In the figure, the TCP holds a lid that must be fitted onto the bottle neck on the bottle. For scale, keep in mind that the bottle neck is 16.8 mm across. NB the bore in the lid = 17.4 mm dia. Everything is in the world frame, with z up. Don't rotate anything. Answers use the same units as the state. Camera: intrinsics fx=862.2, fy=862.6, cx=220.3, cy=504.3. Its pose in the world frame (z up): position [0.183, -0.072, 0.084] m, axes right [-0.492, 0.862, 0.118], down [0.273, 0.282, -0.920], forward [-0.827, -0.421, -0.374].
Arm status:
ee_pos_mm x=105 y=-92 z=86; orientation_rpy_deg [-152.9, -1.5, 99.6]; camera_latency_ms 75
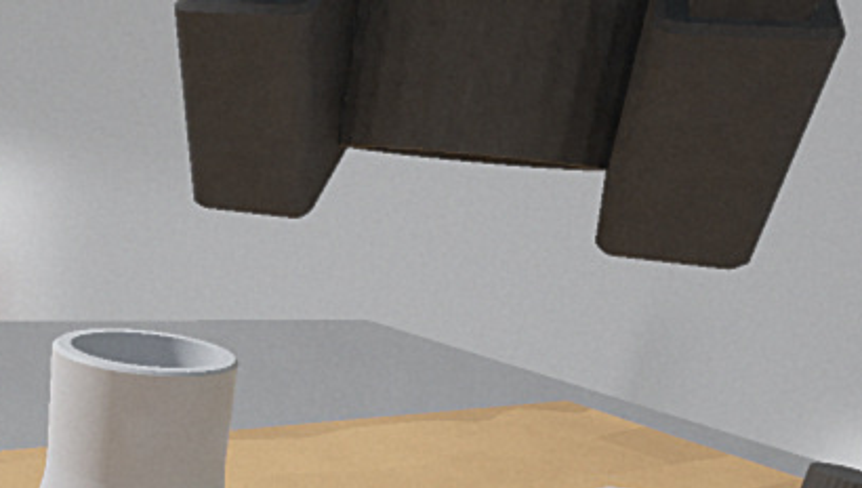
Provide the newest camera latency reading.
75 ms
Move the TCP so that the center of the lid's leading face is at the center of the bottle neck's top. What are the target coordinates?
x=116 y=-115 z=67
